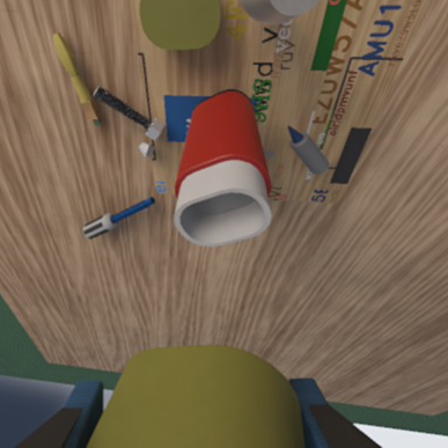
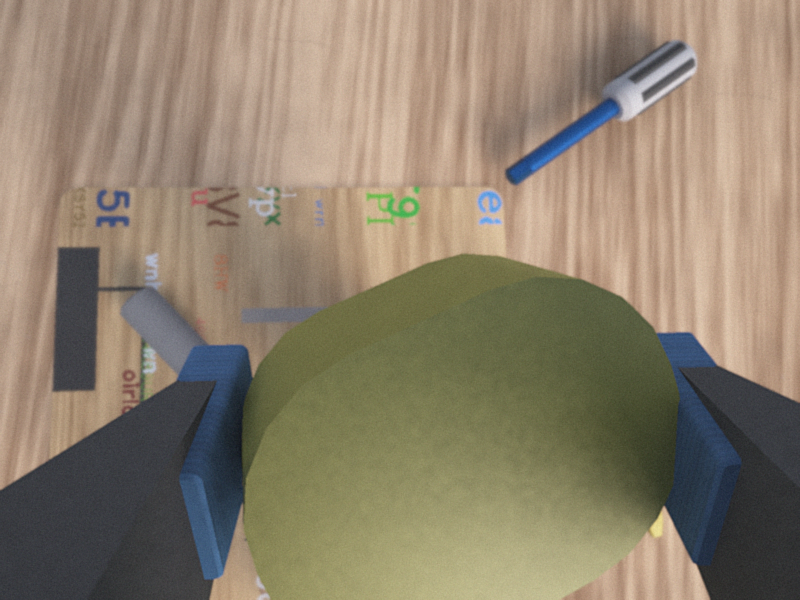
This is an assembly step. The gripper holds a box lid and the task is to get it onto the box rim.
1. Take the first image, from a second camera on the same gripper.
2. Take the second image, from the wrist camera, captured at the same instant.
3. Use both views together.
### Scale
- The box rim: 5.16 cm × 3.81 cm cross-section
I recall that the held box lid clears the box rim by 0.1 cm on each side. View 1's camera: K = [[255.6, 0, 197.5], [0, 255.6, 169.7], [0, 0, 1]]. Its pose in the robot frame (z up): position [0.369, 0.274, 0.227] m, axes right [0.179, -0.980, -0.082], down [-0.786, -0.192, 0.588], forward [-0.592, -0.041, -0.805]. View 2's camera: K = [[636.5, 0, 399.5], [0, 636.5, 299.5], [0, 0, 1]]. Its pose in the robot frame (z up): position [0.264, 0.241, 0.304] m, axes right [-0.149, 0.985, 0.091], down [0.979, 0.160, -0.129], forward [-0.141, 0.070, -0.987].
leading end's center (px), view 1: (205,397)
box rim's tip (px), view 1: (221,220)
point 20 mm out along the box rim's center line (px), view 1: (221,251)
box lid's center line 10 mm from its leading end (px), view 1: (198,438)
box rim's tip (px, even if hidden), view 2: (373,406)
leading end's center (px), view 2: (423,407)
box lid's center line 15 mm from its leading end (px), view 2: (454,445)
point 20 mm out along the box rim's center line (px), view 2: (377,409)
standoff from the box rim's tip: 72.3 mm
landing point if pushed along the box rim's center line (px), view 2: (388,397)
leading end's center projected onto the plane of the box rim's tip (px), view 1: (213,222)

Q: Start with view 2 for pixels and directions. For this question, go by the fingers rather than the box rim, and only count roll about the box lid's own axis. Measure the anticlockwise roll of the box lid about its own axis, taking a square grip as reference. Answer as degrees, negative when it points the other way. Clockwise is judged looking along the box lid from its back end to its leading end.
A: 20

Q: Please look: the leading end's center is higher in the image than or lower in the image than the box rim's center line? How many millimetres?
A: higher, 2.5 mm

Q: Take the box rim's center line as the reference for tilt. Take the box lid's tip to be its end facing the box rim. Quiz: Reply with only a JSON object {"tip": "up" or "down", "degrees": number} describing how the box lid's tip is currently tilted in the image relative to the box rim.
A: {"tip": "up", "degrees": 17}

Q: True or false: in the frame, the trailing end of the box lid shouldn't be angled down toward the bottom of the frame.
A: True

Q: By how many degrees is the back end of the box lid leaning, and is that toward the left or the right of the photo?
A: 9°, toward the right.

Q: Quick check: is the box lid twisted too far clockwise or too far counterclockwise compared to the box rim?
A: clockwise

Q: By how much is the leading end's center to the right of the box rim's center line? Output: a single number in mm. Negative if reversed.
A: 4.1

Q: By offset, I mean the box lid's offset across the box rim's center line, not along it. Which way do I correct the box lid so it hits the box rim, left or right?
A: left

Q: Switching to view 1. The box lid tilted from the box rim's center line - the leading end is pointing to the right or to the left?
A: right

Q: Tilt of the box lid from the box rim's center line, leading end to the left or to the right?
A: right
